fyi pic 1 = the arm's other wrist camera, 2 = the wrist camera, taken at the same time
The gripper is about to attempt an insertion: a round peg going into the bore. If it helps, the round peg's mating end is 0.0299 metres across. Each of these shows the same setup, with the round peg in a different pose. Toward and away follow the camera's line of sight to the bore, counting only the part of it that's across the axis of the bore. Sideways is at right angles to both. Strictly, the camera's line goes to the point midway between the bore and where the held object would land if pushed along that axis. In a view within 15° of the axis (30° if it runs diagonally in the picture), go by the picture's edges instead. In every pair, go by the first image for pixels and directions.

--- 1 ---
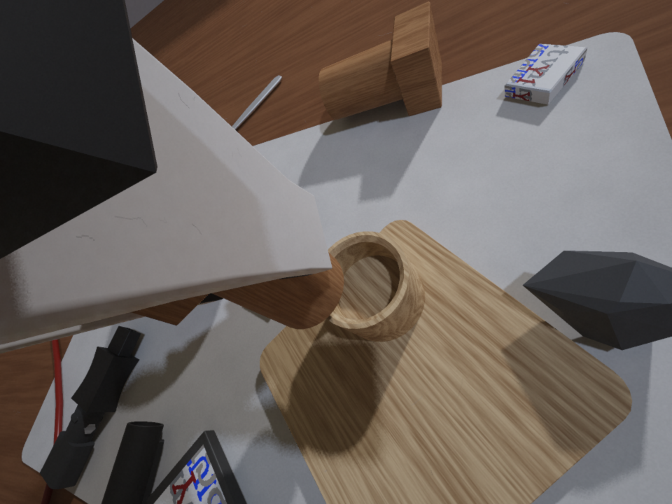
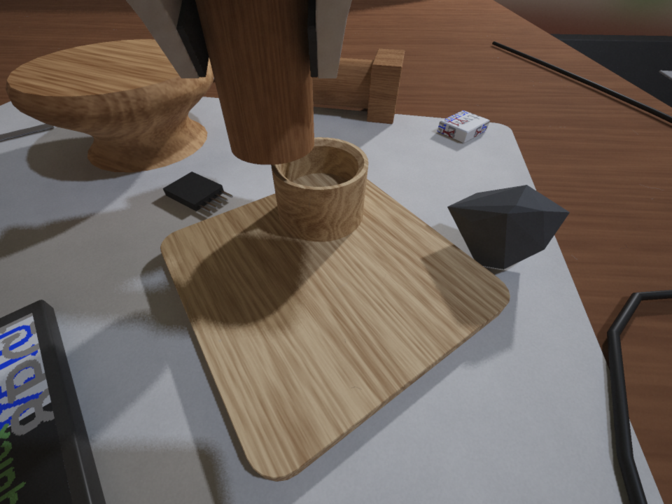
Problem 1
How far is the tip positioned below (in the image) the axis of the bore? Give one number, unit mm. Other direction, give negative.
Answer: +14.0

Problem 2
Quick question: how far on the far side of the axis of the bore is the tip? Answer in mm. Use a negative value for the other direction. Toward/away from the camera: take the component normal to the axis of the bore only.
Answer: +9.6

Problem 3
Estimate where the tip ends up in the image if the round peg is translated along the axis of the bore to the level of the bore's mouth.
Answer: (318, 295)

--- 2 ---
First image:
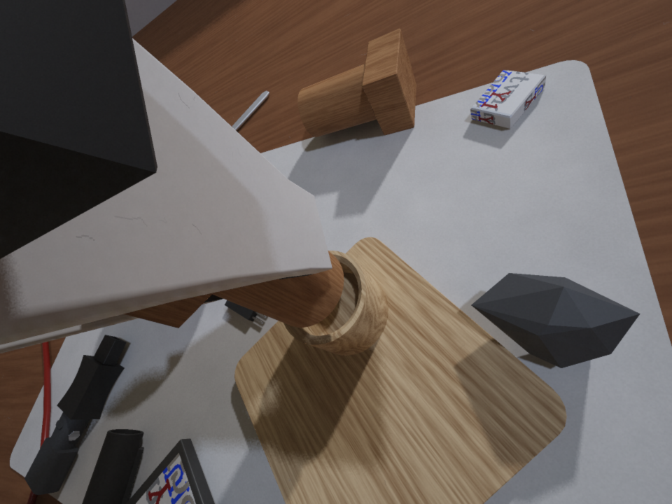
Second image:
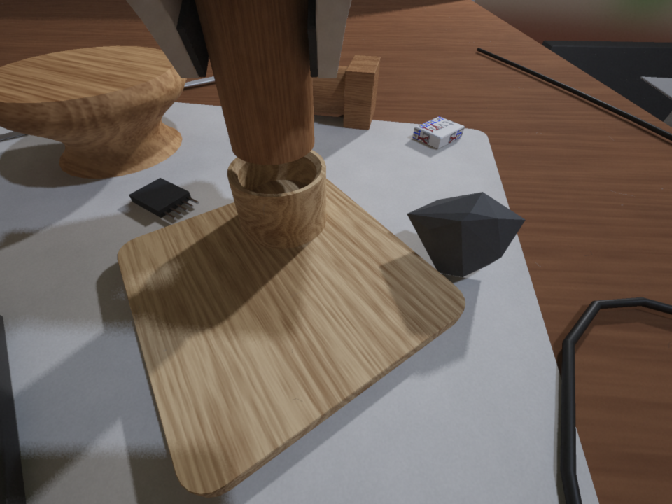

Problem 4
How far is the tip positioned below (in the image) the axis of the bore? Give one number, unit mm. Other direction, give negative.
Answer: +0.1

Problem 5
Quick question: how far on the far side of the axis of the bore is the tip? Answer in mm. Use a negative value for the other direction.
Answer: +0.1

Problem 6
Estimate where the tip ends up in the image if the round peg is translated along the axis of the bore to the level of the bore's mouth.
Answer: (320, 294)

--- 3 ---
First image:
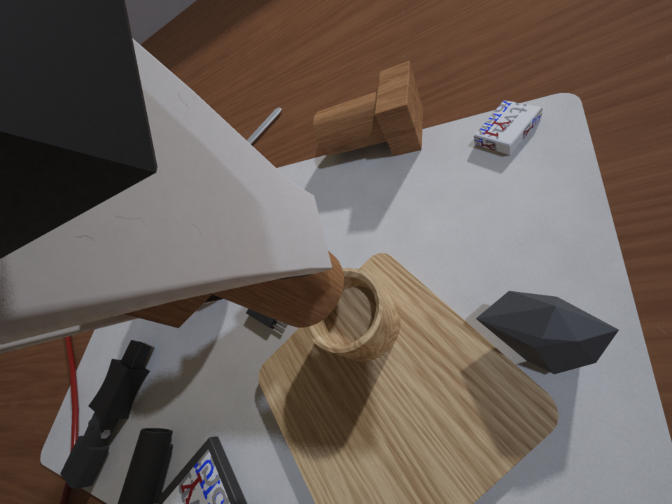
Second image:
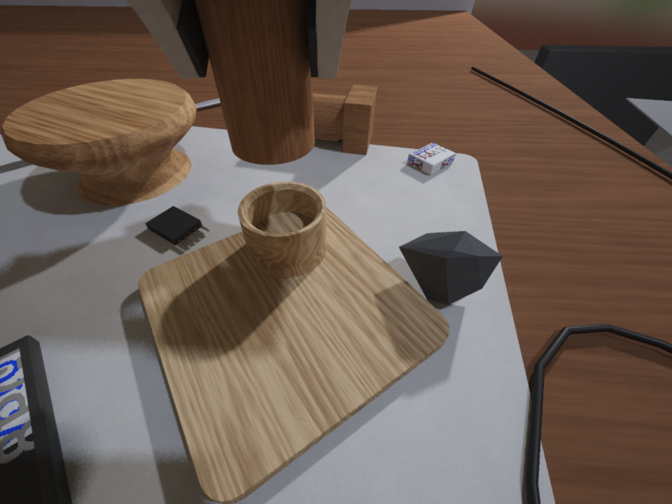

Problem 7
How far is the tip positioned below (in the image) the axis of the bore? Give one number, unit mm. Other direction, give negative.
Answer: 0.0

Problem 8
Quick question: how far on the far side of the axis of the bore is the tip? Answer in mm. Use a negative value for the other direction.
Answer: 0.0

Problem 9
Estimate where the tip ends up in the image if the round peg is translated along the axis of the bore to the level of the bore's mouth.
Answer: (341, 307)

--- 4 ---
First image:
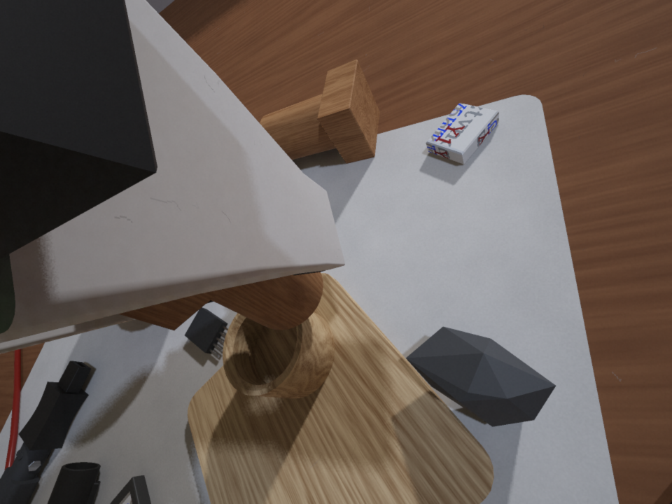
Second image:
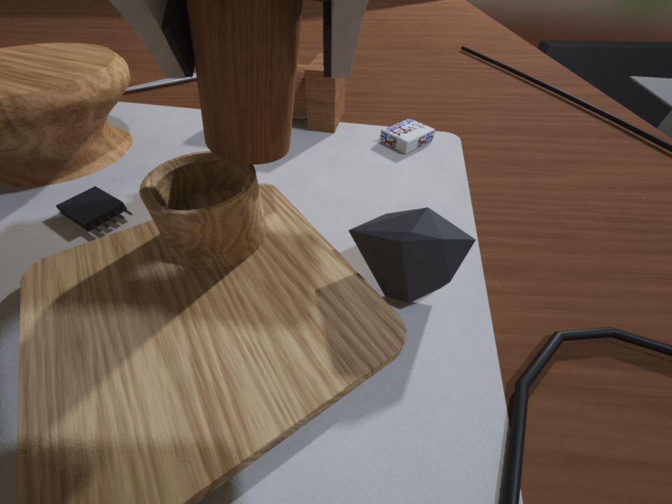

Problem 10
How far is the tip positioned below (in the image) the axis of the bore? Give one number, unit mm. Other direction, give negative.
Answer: -20.9

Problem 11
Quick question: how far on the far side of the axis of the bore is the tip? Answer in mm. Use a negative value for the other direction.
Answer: -6.0

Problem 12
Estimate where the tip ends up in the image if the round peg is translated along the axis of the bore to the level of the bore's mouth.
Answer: (293, 294)

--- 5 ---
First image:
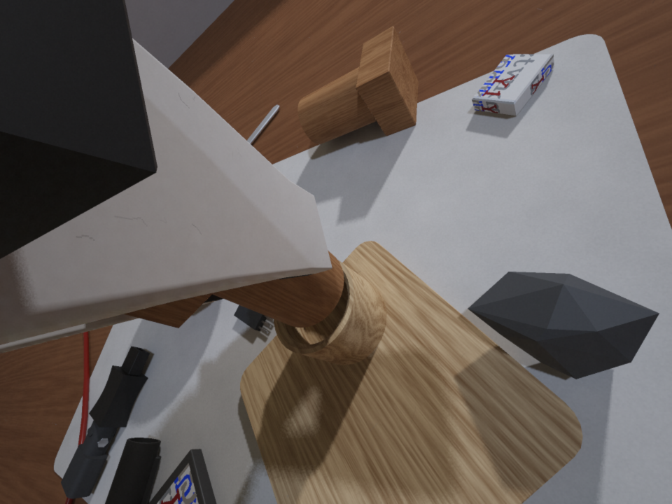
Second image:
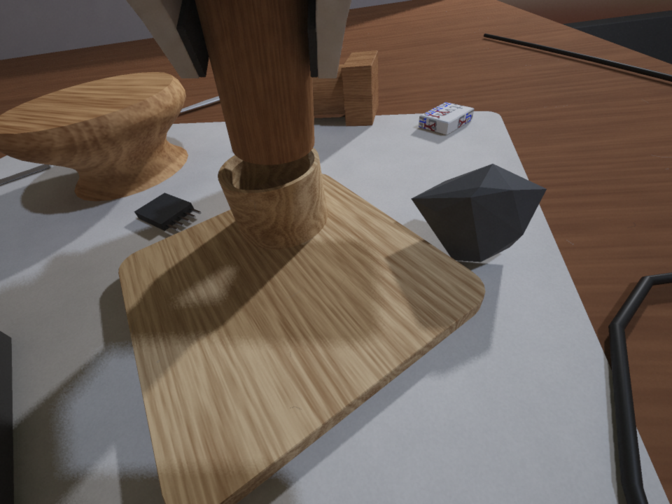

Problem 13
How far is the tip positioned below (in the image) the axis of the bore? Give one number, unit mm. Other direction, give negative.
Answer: -4.4

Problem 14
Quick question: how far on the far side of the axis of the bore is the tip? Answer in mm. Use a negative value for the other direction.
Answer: -0.6

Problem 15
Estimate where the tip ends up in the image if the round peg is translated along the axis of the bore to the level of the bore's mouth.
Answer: (317, 291)

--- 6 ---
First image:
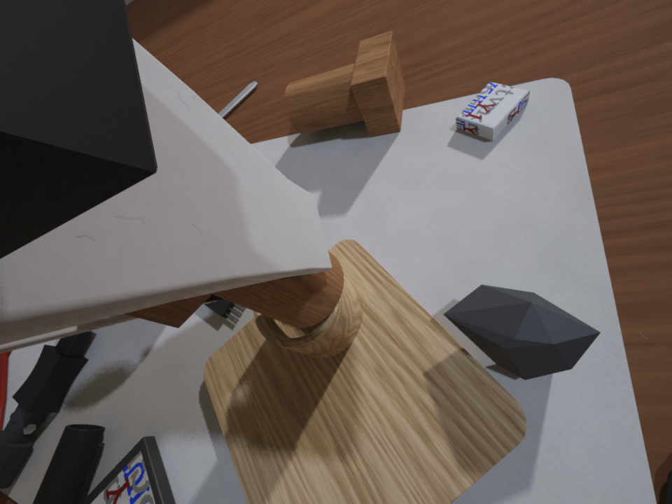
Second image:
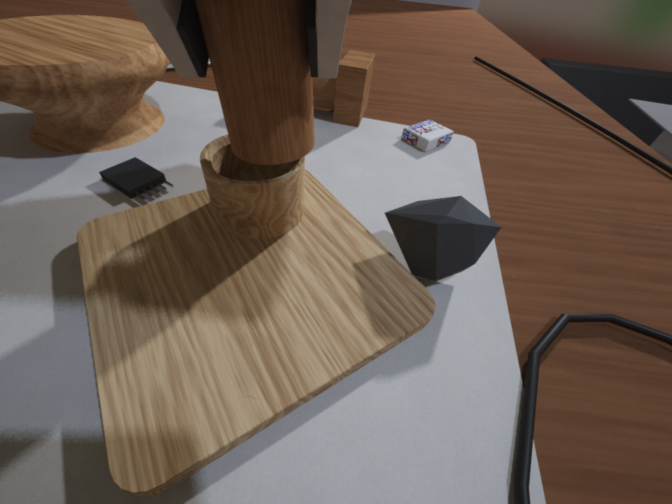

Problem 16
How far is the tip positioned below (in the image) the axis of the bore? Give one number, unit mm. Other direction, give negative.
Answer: -5.5

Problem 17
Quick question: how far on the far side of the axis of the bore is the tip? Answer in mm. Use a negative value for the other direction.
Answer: -5.2

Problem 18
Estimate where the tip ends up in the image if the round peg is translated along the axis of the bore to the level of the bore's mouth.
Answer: (312, 290)
